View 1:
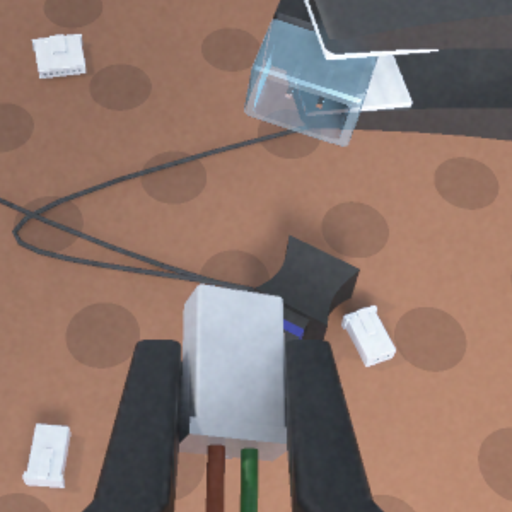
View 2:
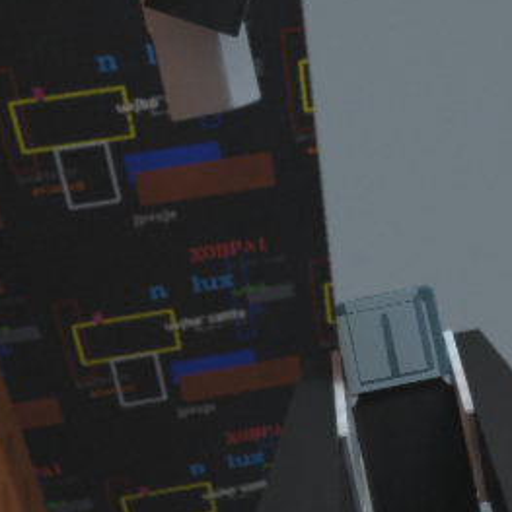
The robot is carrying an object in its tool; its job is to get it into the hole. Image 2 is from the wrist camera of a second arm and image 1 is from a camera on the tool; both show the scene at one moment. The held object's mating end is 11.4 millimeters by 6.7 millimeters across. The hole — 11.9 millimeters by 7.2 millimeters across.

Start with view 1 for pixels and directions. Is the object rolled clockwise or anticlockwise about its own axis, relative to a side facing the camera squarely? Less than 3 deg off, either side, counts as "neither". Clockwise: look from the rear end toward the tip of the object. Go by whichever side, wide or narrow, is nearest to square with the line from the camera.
Clockwise

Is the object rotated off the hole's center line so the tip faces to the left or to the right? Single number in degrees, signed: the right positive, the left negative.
-18

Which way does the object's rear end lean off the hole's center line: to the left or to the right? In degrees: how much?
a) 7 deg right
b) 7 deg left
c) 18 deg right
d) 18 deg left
c

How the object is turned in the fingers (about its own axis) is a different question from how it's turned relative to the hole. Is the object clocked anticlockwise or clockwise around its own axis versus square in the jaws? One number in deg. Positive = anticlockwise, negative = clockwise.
-19

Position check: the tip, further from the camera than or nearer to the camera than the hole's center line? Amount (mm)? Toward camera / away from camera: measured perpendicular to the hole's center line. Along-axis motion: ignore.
Further, 12.3 mm

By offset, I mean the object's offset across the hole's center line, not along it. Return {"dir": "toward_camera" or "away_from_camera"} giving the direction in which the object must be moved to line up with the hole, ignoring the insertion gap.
{"dir": "toward_camera"}

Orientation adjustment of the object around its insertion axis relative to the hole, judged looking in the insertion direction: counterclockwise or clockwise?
counterclockwise

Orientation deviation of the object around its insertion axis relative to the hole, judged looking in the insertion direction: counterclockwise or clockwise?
clockwise
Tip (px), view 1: (233, 300)
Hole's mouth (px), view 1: (300, 109)
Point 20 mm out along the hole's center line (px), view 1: (254, 234)
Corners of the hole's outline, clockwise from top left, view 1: (260, 76), (351, 106), (339, 141), (252, 112)
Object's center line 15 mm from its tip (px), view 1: (233, 412)
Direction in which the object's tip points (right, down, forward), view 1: [0.00, -0.88, 0.47]
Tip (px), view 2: (218, 110)
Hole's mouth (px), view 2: (380, 301)
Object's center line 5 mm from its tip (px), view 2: (207, 62)
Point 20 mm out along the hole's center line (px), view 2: (340, 112)
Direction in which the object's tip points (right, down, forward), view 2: [0.20, 0.96, 0.18]
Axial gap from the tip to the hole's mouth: 22.8 mm
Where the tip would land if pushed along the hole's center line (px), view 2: (260, 326)
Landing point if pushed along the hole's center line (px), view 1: (283, 163)
